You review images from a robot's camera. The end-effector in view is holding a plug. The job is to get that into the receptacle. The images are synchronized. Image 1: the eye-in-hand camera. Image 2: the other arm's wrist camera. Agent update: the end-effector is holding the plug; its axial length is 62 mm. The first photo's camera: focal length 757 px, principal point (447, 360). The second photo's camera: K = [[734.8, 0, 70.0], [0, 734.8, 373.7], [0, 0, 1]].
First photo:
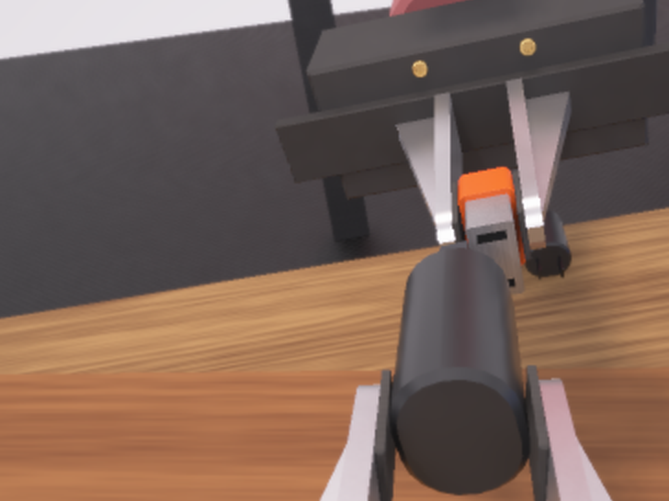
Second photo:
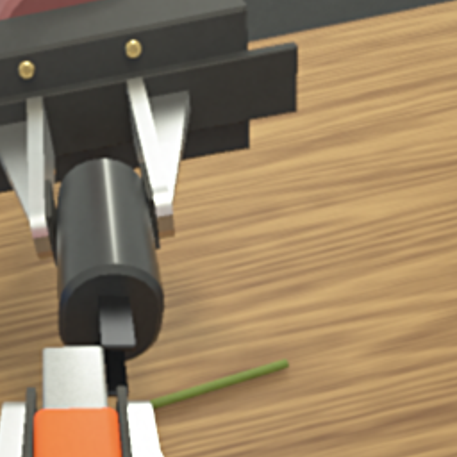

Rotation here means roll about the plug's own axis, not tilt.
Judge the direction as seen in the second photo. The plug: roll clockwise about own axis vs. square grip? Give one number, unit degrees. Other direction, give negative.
12
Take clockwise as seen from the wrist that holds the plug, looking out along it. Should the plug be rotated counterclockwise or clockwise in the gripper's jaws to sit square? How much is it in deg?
Clockwise, 12°
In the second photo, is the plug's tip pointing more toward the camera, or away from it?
Toward
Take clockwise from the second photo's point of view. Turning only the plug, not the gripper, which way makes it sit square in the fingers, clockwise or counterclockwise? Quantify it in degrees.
Counterclockwise, 12°
